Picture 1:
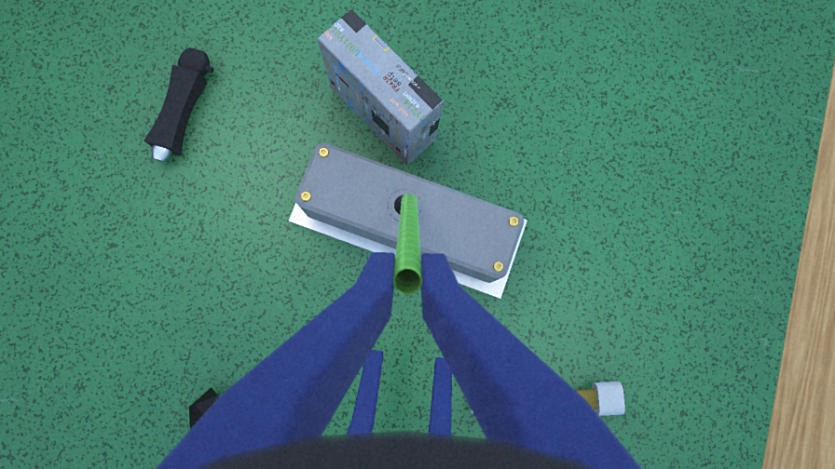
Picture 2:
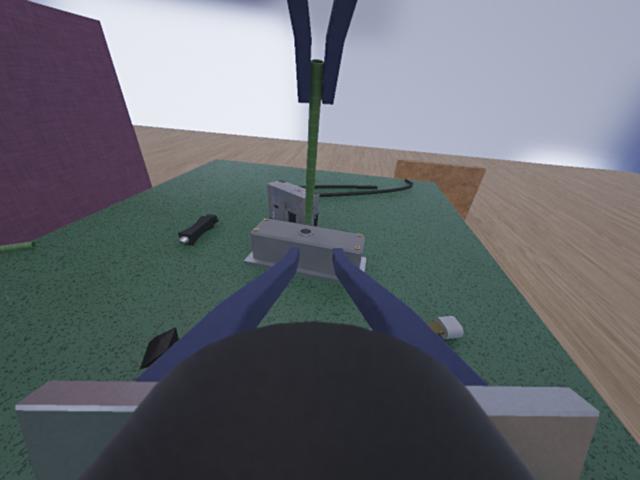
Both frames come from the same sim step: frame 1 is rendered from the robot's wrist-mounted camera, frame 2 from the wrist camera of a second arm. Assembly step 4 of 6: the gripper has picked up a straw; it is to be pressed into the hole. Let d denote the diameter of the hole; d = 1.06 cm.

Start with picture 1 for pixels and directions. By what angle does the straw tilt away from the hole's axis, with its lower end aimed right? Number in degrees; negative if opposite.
1.2
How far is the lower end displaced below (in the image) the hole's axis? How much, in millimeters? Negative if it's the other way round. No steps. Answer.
0
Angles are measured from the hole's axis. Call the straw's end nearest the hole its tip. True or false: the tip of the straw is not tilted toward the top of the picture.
False
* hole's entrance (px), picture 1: [404, 205]
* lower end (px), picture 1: [409, 201]
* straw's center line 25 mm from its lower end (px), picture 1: [409, 210]
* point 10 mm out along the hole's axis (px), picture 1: [405, 201]
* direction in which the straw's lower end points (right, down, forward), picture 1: [-0.01, -0.21, 0.98]
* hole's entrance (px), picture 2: [305, 231]
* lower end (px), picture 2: [308, 220]
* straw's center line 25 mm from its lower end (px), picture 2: [309, 202]
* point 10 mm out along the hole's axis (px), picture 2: [306, 222]
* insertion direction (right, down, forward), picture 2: [-0.06, 0.85, 0.53]
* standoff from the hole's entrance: 12 mm
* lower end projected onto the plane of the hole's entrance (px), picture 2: [307, 231]
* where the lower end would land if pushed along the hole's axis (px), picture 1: [408, 206]
